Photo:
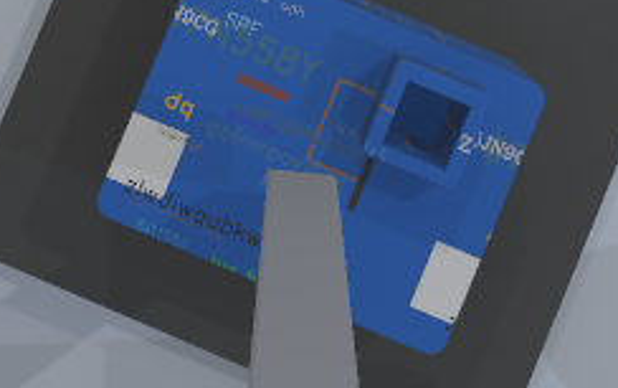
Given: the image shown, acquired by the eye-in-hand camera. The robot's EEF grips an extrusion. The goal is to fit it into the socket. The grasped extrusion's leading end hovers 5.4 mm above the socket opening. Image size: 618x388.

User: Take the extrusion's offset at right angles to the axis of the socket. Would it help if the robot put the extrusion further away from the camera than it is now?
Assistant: No
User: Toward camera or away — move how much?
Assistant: 9.7 mm toward the camera.
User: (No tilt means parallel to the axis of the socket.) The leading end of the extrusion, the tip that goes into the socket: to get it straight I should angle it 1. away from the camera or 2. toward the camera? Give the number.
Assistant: 1
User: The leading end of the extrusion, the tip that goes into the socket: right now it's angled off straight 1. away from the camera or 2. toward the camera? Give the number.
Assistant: 2
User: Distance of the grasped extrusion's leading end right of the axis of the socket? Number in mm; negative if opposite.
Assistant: -31.2
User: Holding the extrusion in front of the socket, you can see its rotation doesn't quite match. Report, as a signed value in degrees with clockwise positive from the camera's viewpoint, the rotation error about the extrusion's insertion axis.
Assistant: -17 degrees
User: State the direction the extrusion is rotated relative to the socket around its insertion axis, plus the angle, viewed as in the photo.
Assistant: counterclockwise, 17°
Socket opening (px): (426, 125)
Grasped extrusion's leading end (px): (299, 206)
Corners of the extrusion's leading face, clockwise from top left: (268, 169), (337, 175), (330, 244), (261, 237)
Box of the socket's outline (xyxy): [381, 80, 471, 170]
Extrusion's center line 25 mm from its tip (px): (299, 256)
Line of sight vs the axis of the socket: 16 degrees
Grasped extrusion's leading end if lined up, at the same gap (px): (430, 132)
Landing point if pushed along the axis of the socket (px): (299, 198)
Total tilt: 2 degrees
